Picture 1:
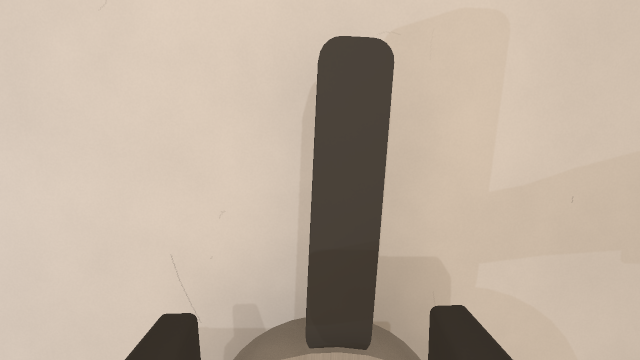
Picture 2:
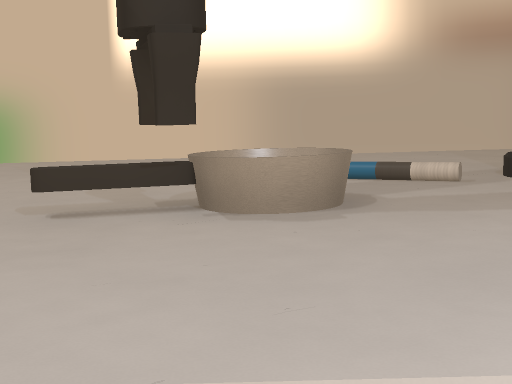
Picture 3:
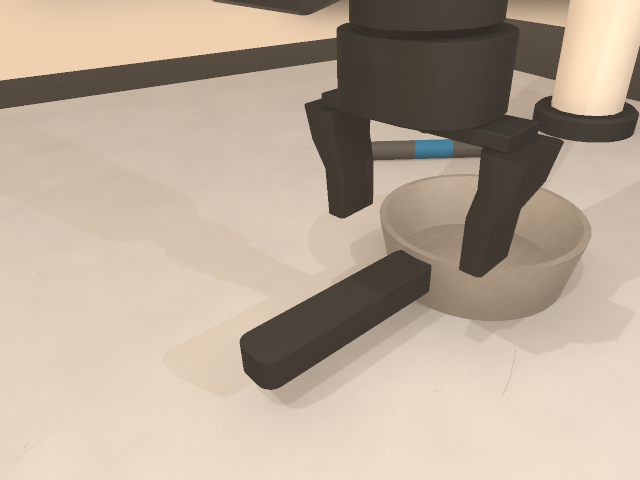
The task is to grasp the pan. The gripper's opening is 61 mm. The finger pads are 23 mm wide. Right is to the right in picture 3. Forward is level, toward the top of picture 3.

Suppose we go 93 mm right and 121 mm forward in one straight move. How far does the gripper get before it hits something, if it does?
All the way
